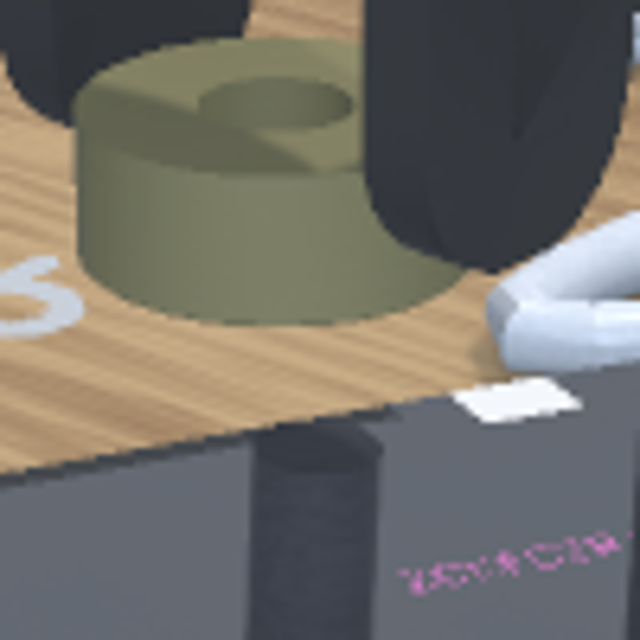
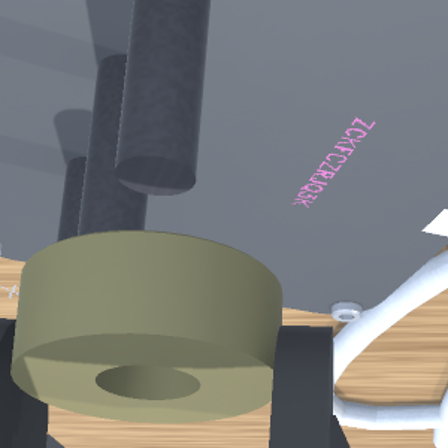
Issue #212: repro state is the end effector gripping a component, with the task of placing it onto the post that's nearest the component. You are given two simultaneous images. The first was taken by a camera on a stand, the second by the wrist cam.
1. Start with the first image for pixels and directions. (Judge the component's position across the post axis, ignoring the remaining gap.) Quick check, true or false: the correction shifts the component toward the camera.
False
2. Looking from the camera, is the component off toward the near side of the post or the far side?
Near side
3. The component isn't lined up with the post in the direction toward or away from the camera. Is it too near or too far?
Too near
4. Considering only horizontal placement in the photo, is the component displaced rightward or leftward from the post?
It's displaced leftward.
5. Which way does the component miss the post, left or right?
left
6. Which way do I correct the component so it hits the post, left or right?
right
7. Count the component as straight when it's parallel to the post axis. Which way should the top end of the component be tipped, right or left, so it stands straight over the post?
It should be tipped right.
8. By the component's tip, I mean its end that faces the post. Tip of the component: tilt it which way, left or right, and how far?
2° to the left
